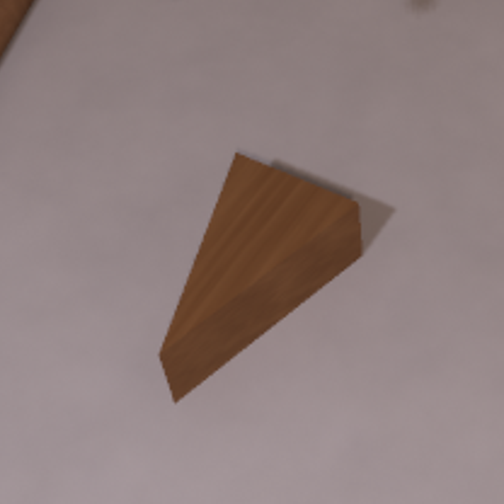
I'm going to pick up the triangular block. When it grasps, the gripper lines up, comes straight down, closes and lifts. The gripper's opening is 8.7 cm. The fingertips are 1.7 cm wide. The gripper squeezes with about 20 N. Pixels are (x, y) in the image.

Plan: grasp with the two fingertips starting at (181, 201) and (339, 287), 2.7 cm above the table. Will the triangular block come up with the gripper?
Yes.
